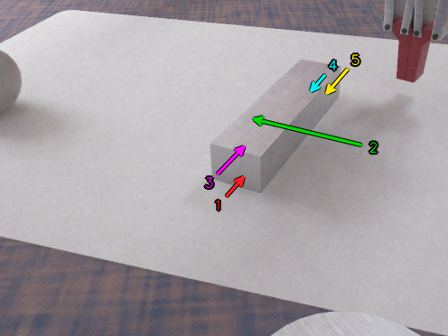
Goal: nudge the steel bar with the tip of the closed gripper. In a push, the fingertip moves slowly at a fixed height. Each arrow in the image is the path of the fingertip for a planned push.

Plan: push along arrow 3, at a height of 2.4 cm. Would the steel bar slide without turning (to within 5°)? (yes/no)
yes
